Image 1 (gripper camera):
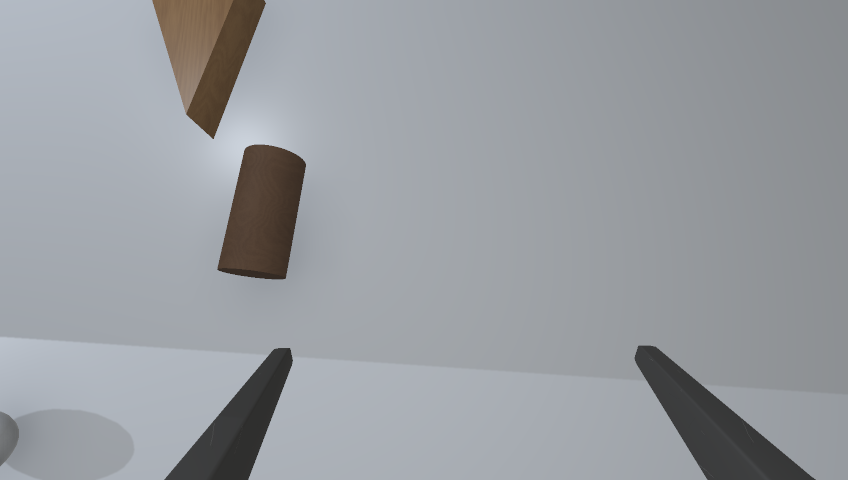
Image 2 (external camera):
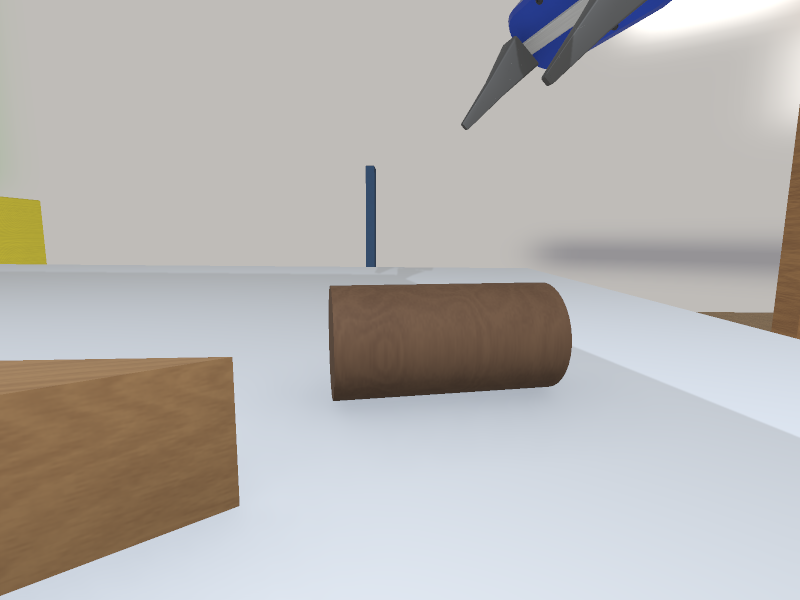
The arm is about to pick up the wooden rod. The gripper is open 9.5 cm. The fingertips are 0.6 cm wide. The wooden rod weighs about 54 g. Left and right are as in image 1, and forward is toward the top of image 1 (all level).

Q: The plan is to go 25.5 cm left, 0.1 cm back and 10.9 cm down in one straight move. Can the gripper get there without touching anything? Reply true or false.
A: true
